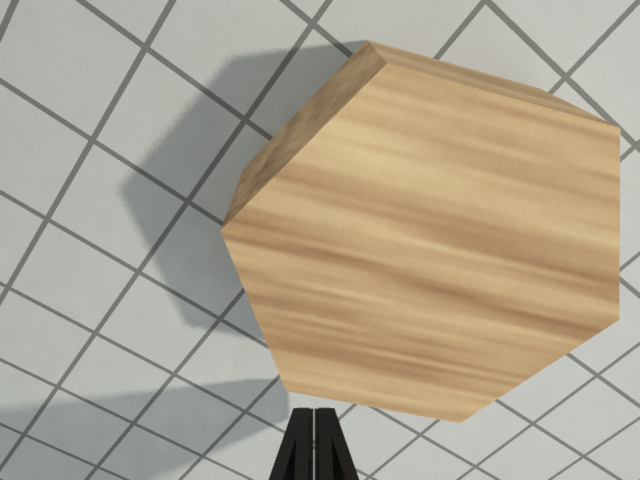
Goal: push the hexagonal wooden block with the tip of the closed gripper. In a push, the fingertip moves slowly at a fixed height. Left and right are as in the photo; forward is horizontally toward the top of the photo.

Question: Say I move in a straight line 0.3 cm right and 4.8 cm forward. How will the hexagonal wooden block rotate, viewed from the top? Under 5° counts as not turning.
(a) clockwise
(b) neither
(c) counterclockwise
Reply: a

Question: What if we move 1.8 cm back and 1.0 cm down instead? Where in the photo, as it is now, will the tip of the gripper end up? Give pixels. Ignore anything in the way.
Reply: [314, 445]
